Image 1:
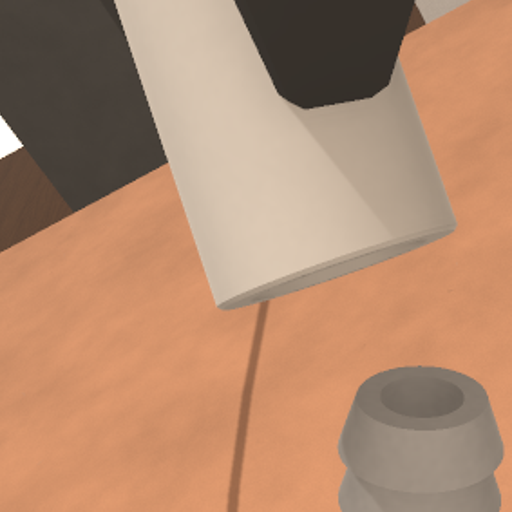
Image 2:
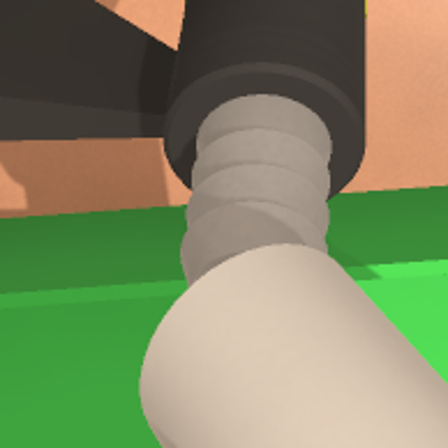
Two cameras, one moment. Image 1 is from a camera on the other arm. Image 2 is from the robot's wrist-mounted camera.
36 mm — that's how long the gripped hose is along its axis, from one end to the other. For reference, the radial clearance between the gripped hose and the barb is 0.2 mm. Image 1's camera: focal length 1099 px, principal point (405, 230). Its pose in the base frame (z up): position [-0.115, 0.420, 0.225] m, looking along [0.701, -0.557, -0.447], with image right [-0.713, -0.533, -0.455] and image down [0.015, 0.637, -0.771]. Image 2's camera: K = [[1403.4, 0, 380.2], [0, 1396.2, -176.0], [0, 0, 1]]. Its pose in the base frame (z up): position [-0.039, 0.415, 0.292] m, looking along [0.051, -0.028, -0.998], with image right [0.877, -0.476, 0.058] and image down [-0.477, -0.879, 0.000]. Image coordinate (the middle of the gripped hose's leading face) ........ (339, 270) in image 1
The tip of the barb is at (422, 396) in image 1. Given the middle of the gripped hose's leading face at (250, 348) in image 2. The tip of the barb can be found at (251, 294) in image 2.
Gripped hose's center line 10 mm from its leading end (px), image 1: (291, 130)
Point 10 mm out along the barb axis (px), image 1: (425, 266)
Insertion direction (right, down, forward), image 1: [-0.02, 0.94, 0.35]
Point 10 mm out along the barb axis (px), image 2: (241, 400)
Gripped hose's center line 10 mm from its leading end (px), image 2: (317, 438)
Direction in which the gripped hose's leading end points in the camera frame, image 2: [-0.51, -0.28, 0.82]
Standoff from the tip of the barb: 10.2 mm
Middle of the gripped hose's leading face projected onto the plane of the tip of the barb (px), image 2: (259, 240)
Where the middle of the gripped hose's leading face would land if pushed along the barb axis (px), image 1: (340, 405)
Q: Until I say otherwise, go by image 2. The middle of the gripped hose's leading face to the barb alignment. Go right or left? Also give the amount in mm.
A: 0.3 mm left
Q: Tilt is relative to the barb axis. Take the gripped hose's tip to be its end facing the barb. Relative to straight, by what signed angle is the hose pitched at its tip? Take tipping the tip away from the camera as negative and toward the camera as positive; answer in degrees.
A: -14°
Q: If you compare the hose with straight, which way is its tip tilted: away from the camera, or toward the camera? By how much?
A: Away from the camera, 14 degrees
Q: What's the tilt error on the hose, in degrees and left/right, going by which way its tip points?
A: 29° left
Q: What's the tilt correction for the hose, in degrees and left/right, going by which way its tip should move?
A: 29° right
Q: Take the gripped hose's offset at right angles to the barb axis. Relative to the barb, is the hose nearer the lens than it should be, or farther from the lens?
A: Nearer
